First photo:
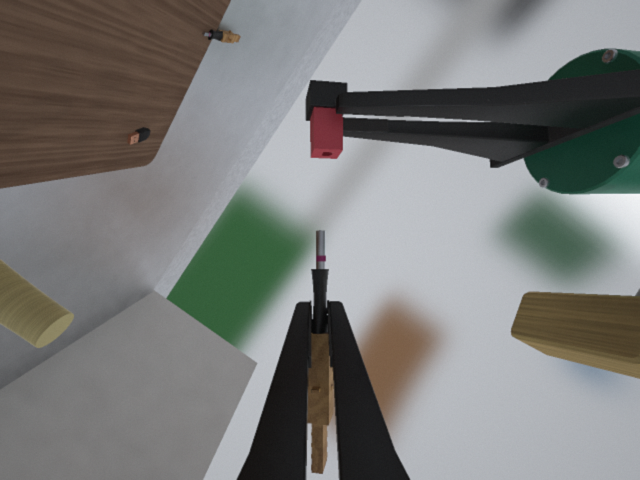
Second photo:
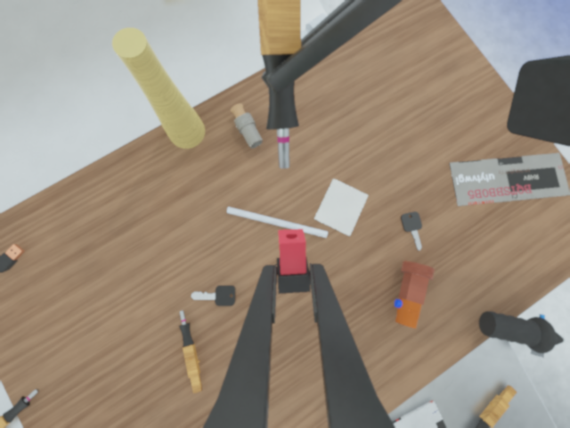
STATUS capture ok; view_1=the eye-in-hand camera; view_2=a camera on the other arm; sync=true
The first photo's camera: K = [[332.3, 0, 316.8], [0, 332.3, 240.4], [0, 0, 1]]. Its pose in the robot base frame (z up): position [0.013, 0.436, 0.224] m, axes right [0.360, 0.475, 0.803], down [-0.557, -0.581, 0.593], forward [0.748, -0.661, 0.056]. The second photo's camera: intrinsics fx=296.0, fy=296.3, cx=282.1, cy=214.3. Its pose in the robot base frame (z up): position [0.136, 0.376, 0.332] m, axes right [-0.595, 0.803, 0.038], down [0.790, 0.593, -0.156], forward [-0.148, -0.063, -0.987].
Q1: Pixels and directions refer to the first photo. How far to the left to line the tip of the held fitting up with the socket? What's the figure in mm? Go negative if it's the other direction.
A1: -2.4

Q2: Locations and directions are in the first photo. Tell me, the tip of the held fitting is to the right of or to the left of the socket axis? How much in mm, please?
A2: Left, 2.4 mm

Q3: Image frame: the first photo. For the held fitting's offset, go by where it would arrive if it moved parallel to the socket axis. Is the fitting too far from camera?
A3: Yes

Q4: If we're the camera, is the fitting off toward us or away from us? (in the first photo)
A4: away from us

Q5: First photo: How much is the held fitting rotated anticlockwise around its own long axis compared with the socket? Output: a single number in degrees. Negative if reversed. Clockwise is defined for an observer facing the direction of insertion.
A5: 20
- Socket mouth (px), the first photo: [326, 154]
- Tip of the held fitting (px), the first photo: [320, 230]
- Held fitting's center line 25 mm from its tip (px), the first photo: [320, 300]
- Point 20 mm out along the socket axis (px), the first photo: [326, 208]
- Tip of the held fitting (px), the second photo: [284, 166]
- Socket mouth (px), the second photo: [291, 235]
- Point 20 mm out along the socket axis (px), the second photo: [289, 189]
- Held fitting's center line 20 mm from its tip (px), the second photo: [282, 108]
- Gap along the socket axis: 28.1 mm
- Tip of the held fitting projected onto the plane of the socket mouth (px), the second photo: [287, 233]
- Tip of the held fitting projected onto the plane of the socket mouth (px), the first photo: [319, 155]
